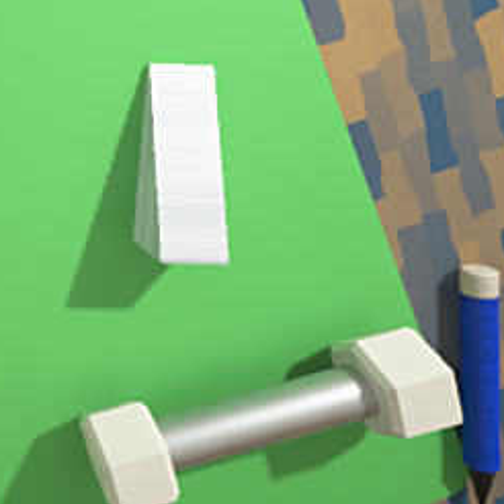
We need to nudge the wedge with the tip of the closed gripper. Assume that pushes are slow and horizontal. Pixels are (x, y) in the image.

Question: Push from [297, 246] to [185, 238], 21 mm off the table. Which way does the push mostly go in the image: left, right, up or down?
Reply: left

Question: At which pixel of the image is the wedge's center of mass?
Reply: [179, 183]

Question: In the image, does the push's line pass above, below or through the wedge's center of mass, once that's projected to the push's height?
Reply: Below it

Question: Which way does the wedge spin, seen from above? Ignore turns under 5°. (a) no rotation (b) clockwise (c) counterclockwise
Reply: b
